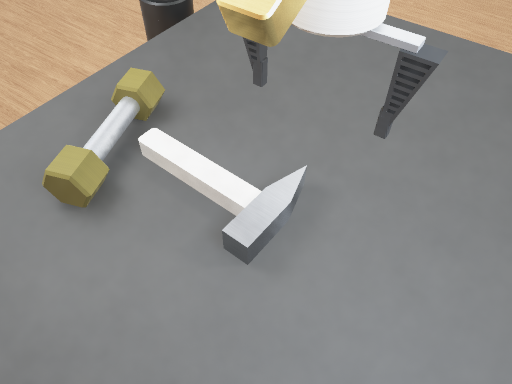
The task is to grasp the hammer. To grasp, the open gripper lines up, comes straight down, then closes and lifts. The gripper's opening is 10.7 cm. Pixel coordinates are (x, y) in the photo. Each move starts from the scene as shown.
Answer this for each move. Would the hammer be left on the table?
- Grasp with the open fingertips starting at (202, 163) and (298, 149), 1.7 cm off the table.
Yes
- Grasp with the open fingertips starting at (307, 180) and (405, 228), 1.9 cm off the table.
Yes
